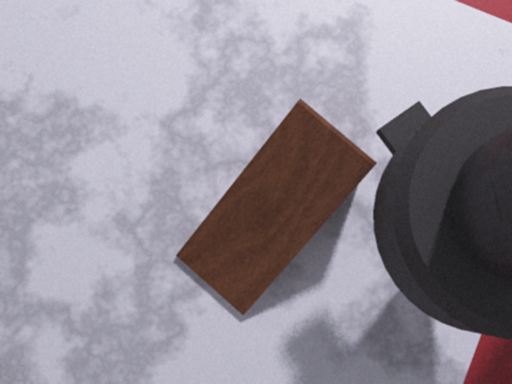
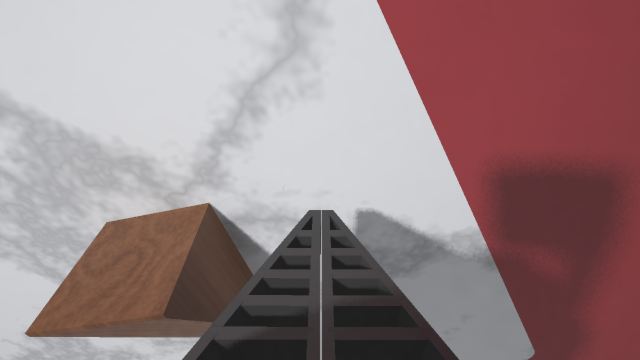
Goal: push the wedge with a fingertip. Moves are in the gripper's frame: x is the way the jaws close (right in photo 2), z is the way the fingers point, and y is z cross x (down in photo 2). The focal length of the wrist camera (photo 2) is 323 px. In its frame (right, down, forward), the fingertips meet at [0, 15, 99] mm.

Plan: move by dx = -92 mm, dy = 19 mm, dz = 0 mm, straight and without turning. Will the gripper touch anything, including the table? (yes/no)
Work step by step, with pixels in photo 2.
Path of the gripper's tip: [321, 229] to [53, 266]
Height above the table: 23 mm to 23 mm
After 30 mm, a finger hits the wedge at [180, 319].
Answer: yes

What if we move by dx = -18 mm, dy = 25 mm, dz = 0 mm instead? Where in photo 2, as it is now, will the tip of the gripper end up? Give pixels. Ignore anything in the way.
[269, 277]

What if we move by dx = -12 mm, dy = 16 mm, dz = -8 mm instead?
[283, 282]

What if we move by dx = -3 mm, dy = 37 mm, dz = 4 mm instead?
[313, 288]

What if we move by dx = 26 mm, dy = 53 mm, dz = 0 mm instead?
[384, 319]

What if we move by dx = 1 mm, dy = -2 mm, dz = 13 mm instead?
[323, 196]

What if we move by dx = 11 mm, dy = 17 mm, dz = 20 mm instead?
[348, 222]
